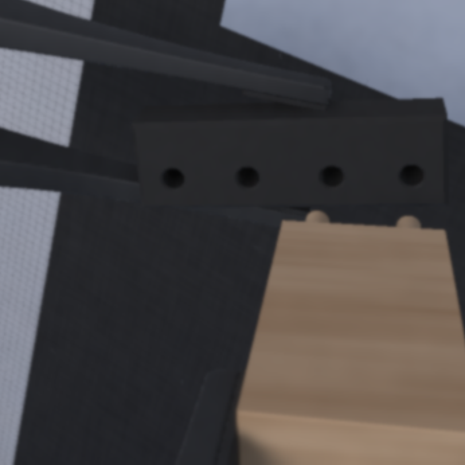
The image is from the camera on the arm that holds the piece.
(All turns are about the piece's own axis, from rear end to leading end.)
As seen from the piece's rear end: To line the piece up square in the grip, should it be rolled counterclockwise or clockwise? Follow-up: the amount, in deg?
0°

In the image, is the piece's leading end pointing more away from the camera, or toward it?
away

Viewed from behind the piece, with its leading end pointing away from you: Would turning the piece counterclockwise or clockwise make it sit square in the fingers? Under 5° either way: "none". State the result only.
none
